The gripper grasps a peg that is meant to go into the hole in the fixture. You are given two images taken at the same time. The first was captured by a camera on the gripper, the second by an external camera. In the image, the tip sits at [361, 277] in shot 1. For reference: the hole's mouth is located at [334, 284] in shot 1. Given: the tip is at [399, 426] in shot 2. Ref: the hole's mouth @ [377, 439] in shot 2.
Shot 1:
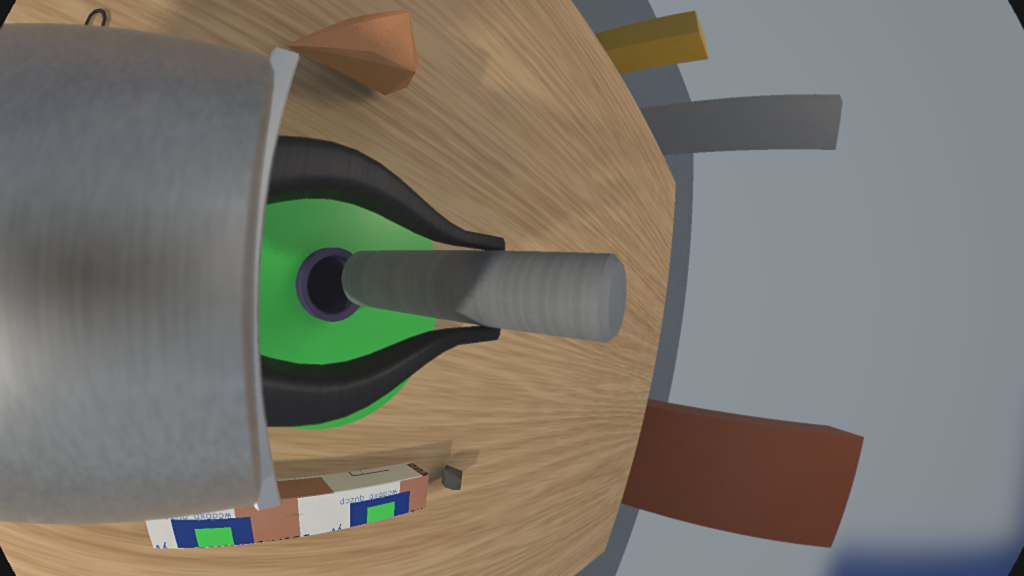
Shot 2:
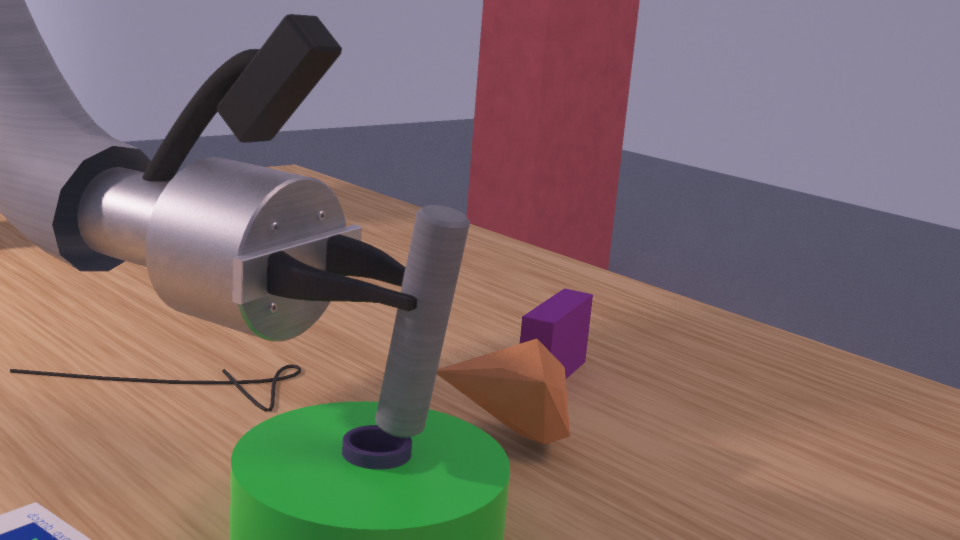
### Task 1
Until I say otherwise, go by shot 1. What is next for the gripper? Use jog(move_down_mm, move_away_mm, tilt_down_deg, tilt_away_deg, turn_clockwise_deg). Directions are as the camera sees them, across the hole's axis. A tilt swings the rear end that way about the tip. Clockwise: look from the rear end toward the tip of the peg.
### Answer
jog(4.4, -9.3, 0, -9, 0)

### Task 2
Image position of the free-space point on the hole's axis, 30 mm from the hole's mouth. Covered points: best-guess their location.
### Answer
[363, 288]

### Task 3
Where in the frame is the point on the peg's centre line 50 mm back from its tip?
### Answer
[445, 284]

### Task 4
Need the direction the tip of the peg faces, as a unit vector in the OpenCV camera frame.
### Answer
[-0.86, -0.07, 0.50]

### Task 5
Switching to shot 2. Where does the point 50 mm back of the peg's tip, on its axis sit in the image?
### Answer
[418, 333]

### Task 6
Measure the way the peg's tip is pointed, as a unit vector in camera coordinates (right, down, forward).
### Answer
[-0.21, 0.91, 0.36]

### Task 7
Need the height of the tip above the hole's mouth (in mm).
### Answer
8.6 mm

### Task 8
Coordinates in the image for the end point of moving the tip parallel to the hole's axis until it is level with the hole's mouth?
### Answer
[398, 442]

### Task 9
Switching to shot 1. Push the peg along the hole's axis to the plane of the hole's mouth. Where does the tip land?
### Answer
[353, 277]

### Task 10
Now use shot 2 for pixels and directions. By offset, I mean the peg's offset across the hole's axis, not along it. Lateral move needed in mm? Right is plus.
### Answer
-10.0 mm

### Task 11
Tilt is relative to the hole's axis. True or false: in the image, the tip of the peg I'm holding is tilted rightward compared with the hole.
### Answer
False

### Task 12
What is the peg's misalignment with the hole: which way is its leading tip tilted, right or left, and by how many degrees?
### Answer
Left, 7 degrees
